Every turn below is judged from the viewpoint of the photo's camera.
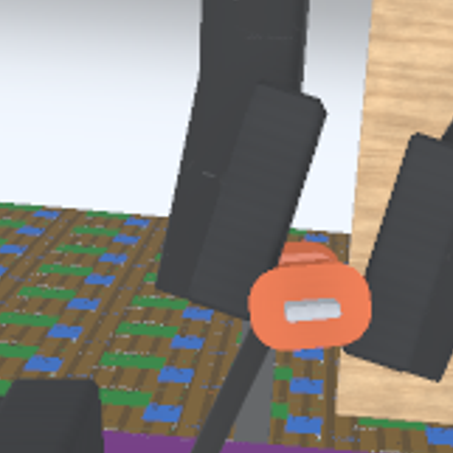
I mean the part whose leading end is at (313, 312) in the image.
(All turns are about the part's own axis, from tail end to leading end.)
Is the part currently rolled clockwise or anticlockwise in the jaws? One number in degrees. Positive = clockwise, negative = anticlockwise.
-23.5
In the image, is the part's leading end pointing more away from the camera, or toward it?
toward
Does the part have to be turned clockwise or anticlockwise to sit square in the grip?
clockwise
